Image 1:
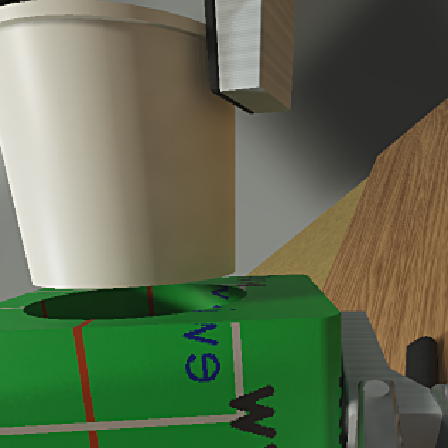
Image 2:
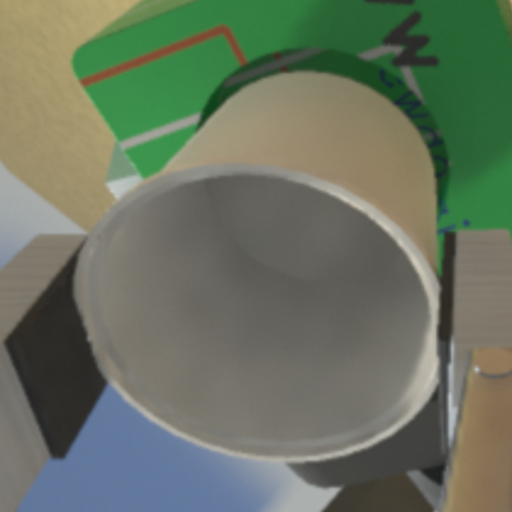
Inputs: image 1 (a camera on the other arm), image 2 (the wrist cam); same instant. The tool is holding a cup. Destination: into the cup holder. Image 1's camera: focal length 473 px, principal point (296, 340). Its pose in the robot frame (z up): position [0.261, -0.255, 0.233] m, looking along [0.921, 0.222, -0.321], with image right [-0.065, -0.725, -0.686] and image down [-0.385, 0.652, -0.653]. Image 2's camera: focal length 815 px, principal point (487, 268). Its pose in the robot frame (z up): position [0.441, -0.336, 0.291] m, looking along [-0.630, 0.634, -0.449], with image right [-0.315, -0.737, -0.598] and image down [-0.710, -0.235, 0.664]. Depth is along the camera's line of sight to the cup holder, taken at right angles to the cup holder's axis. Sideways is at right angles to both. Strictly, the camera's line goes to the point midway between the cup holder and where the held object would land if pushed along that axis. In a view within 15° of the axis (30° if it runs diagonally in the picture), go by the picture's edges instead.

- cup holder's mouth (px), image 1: (142, 298)
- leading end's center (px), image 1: (139, 274)
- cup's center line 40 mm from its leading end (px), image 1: (118, 77)
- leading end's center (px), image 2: (318, 185)
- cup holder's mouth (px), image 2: (323, 172)
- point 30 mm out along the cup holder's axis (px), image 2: (292, 256)
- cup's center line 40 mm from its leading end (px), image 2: (271, 313)
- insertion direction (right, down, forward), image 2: [-0.01, -0.54, 0.84]
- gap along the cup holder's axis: 5.3 mm
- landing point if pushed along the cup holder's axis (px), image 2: (323, 172)
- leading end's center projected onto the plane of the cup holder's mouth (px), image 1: (142, 298)
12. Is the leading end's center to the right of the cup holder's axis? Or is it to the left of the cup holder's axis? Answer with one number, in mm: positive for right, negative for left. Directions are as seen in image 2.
0.0
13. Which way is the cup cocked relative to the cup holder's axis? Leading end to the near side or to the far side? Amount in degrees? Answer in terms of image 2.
0 degrees
